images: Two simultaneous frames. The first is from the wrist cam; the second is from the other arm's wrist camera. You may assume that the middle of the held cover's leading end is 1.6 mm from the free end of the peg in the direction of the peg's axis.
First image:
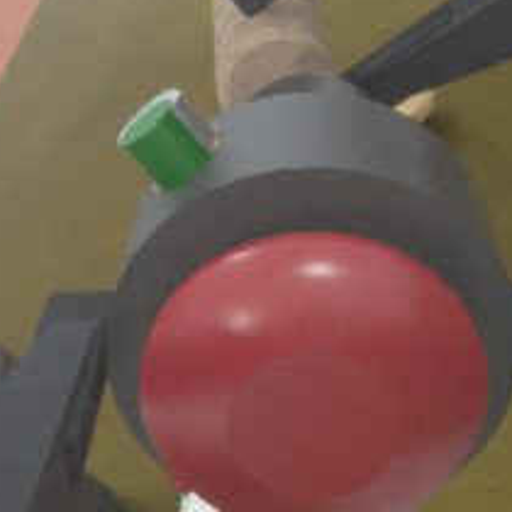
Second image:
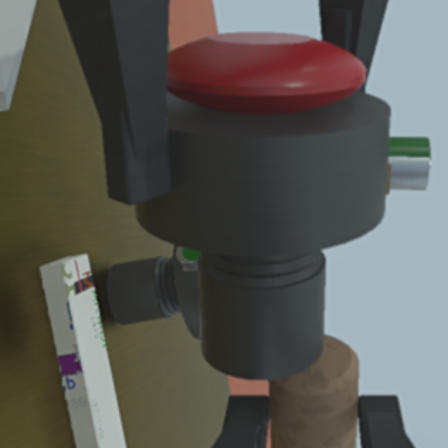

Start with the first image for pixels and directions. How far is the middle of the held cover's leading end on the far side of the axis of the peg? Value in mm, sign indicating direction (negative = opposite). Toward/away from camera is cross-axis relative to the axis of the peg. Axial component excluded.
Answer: 13
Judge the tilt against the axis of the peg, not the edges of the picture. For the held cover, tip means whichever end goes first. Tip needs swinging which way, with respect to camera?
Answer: Away from the camera.
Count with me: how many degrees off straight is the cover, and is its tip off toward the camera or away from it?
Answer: 2 degrees, toward the camera.
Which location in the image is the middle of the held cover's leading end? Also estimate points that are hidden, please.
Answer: x=309, y=148
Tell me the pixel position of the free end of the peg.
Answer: x=278, y=88
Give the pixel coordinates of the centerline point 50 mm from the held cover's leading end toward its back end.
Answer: x=312, y=303
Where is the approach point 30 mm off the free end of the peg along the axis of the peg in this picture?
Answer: x=290, y=155
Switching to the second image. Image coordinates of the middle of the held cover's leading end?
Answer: x=262, y=344
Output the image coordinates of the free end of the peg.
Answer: x=313, y=356
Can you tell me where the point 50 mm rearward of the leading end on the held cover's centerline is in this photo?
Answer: x=261, y=155
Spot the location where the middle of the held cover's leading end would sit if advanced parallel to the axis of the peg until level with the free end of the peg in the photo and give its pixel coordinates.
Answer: x=263, y=349
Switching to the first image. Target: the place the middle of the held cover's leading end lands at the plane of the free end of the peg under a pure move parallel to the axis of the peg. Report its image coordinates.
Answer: x=309, y=145
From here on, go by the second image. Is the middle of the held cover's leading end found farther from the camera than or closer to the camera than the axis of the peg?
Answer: Farther
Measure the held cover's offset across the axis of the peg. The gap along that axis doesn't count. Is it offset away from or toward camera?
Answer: Away
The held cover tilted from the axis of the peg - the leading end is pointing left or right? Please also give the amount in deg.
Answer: Left, 1 deg
